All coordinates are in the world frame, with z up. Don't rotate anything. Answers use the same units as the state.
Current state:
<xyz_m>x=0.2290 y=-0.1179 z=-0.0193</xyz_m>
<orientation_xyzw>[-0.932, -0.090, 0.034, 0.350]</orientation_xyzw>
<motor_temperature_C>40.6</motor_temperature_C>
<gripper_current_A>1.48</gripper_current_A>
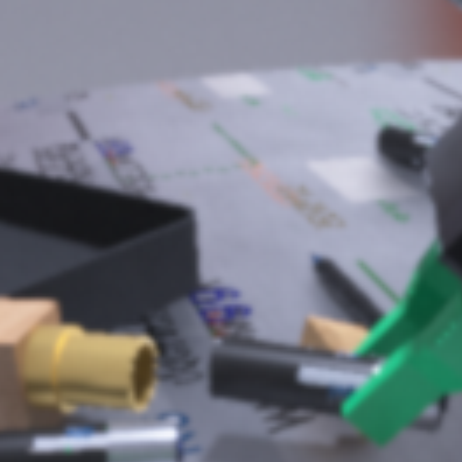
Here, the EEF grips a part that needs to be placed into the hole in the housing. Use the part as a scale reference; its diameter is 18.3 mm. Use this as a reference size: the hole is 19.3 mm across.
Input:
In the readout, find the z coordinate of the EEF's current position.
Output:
-0.0193 m

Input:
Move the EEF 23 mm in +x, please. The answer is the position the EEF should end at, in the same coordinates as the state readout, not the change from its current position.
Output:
x=0.2520 y=-0.1179 z=-0.0193

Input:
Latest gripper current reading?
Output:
1.48 A
